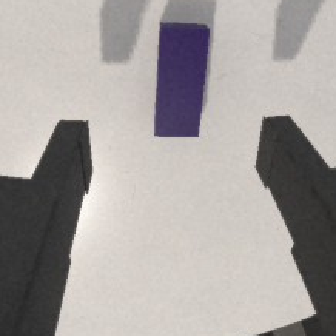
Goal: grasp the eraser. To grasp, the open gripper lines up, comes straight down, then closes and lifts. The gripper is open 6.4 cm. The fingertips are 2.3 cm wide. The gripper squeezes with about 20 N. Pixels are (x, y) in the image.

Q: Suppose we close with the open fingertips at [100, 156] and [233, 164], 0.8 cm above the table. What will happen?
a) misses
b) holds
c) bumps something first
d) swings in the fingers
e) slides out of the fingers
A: a
